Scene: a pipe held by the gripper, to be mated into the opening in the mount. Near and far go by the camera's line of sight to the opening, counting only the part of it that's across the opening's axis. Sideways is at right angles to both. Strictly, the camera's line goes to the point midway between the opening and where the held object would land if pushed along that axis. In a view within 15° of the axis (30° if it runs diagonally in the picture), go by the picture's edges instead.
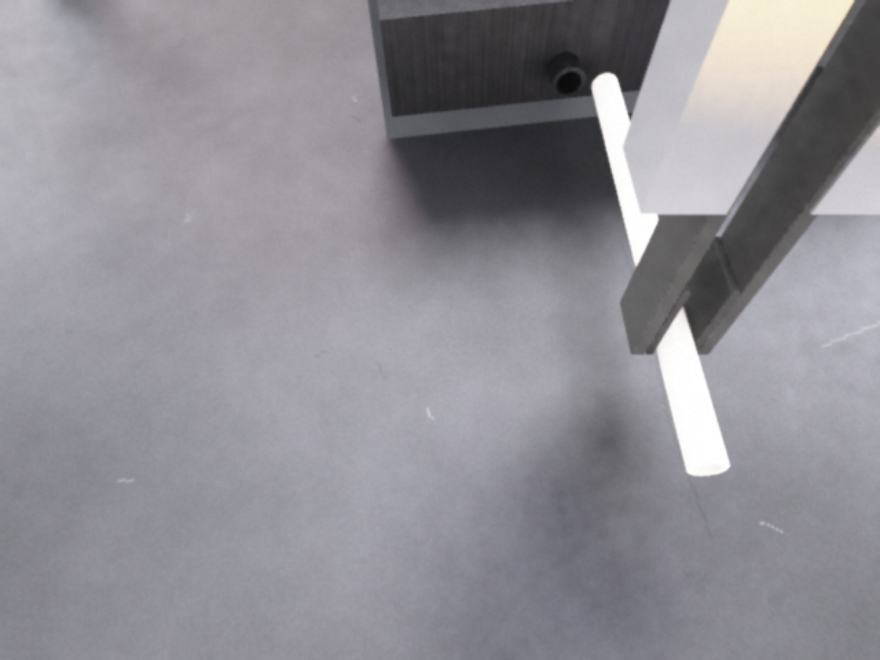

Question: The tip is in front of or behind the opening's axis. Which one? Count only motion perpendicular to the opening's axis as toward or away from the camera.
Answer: behind
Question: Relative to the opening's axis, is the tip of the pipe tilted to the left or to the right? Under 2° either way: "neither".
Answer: right
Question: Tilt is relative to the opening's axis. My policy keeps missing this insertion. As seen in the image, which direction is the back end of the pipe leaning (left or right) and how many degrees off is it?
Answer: Left, 5 degrees
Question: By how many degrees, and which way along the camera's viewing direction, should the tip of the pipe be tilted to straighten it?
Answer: 3° toward the camera
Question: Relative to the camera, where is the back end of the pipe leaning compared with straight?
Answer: Toward the camera
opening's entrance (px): x=568, y=83
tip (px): x=604, y=84
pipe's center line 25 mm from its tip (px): x=619, y=140
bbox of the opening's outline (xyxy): [556, 71, 581, 94]
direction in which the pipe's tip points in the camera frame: [-0.01, -0.84, 0.54]
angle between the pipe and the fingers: 90°
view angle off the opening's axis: 39°
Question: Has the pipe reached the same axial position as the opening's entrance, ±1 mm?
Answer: yes
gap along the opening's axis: 1 mm
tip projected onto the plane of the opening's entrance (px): x=603, y=83
